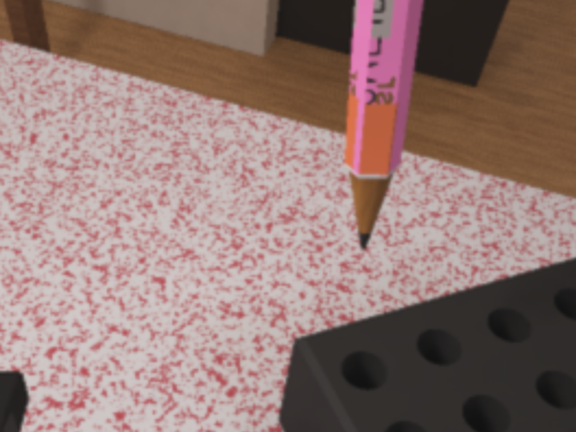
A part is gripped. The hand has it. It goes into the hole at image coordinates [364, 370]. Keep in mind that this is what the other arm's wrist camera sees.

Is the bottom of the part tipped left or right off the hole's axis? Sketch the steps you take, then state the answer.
Bottom at (363, 248)
30 mm back along its center line: (378, 98)
If it were straight, that would be at (402, 114)
The difference has a component of 28.1 px left
At about 5.99 px/mm, that's 28.1 / 5.99 = 4.7 mm
Its rear end leans asin(4.7 / 30) = 9° that way, so its bottom points right
=> right
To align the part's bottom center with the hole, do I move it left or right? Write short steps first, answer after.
Bottom at (363, 248), hole at (364, 370)
Gap along the axis ≈ 38.8 mm
Pushed straight in, it lands at (330, 361)
Its miss has a component of 35.0 px left
Scale that way ≈ 3.97 px/mm
Offset = 35.0 / 3.97 = 8.8 mm
=> right
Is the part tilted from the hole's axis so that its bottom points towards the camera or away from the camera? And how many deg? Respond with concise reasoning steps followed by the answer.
If it were straight, the part would be seen about 48° from end-on
It's seen about 56° from end-on
Its rear end leans 56 - 48 = 8° away from the camera, so its bottom points towards the camera
=> 8° towards
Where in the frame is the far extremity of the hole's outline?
(369, 352)
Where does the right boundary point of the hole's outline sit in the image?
(387, 377)
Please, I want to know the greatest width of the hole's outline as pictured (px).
48
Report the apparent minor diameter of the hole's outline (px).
37
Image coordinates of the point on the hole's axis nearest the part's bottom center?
(405, 259)
